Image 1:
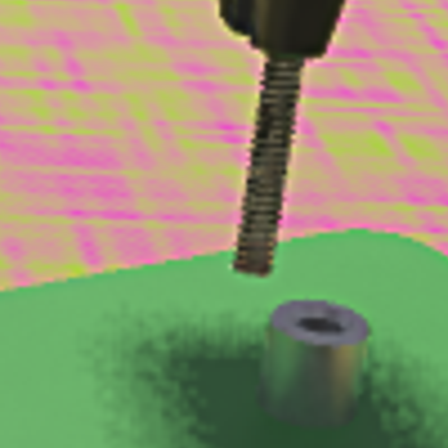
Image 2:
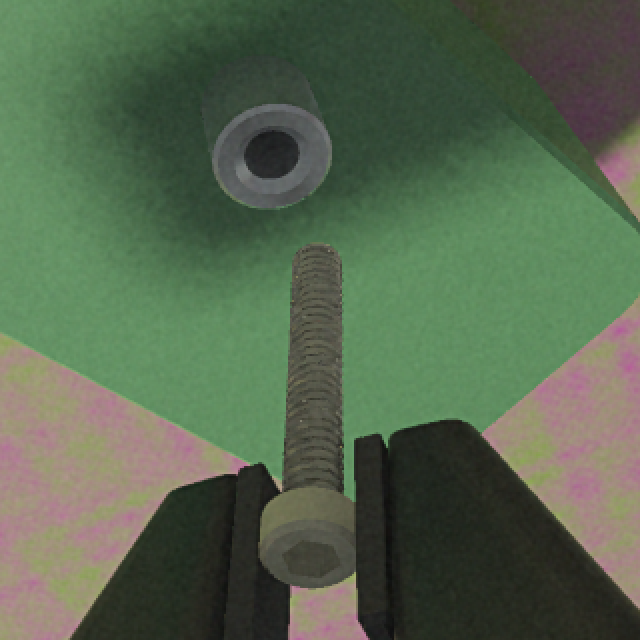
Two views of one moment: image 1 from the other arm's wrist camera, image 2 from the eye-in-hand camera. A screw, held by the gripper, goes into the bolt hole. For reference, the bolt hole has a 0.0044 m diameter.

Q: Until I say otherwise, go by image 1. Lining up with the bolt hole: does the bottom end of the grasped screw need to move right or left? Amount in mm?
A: right, 7.0 mm

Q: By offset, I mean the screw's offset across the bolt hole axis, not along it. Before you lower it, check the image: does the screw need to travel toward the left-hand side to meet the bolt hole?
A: No

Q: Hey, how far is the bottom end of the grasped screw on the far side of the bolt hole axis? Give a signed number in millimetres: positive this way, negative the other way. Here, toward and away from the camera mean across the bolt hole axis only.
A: -2.1

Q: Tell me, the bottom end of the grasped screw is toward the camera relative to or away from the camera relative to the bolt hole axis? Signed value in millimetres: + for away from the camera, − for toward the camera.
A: -2.1

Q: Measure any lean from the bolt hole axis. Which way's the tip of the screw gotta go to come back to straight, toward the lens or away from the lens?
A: Away

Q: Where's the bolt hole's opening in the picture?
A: (320, 319)

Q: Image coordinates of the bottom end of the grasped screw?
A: (252, 271)

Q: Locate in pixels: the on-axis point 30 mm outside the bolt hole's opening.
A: (370, 15)

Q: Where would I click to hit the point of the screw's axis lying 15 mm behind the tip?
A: (276, 112)

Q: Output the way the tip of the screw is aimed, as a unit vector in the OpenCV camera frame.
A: [-0.14, 0.97, 0.21]

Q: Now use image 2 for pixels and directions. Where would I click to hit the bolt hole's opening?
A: (273, 160)

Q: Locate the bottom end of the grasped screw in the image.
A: (317, 261)

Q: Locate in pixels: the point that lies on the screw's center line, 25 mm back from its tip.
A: (312, 501)

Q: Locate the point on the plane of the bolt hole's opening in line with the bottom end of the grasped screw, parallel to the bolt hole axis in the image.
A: (307, 229)

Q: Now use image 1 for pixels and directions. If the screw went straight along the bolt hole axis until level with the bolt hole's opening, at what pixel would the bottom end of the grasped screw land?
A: (245, 316)

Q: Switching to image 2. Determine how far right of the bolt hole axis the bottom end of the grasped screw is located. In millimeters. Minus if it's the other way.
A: 1.0

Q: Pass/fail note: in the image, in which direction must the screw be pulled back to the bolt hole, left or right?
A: Left
